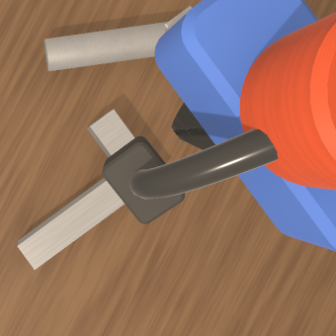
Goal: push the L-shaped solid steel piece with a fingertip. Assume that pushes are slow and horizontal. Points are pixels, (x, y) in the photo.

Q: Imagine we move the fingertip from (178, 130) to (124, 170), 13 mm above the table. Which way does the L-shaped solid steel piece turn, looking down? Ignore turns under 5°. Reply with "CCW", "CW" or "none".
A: none
